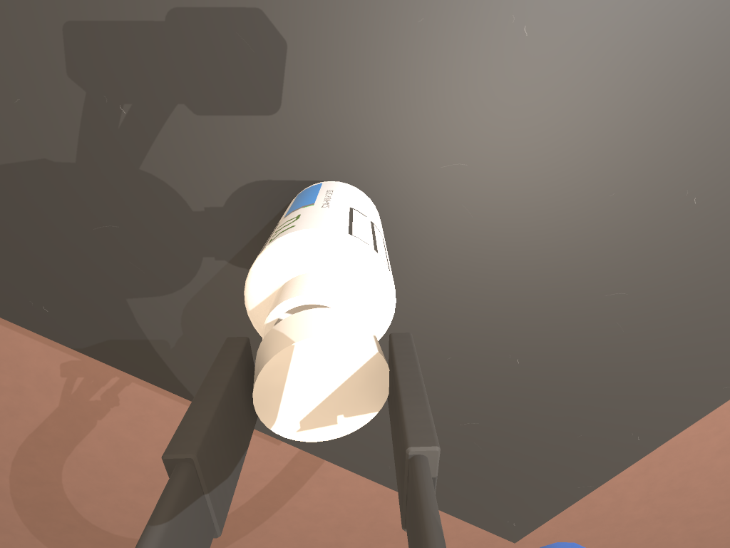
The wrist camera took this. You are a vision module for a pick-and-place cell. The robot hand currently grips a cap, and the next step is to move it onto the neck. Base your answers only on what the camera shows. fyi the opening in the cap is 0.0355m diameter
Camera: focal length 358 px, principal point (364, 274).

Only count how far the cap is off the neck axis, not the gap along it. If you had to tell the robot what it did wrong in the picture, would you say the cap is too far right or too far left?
I'd say it's too far right.
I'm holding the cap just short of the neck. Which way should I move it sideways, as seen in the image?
Left.
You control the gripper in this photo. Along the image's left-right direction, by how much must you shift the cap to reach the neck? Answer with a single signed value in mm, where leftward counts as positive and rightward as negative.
+2.6 mm
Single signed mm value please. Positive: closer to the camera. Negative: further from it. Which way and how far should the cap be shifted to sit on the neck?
2.3
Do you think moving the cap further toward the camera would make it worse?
No
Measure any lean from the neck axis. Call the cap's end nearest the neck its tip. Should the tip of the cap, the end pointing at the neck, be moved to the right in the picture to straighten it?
Yes
